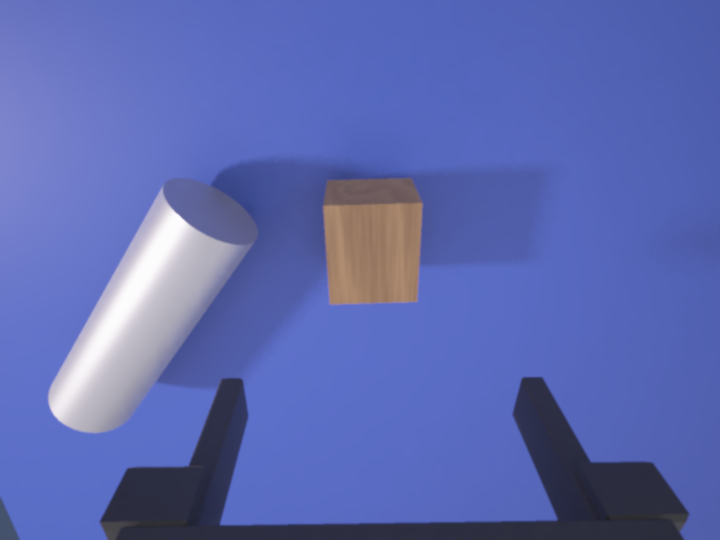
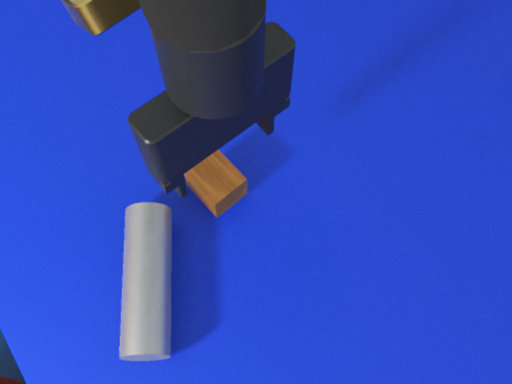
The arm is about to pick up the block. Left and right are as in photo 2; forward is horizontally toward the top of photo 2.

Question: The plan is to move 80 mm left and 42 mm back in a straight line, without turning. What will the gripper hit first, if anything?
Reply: Nothing
